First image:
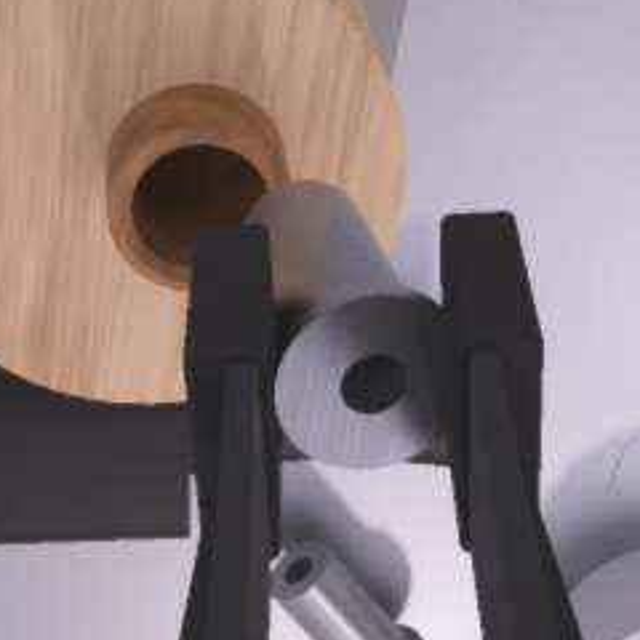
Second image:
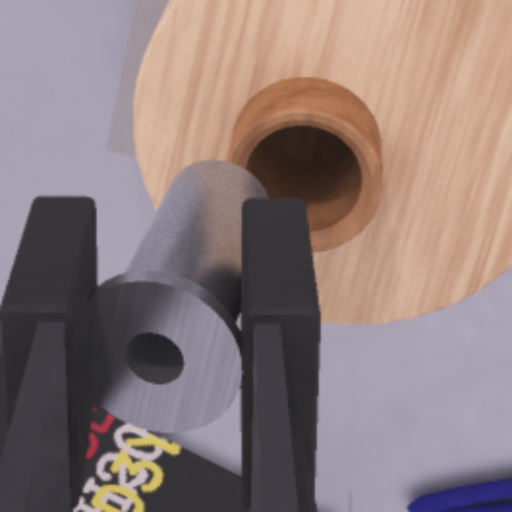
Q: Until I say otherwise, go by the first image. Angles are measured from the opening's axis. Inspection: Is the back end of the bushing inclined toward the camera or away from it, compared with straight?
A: The back end is inclined 2° toward the camera.

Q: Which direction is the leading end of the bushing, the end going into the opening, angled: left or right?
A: left

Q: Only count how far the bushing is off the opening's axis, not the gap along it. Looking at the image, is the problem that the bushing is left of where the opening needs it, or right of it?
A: It's right of it.

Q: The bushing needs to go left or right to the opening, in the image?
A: Left
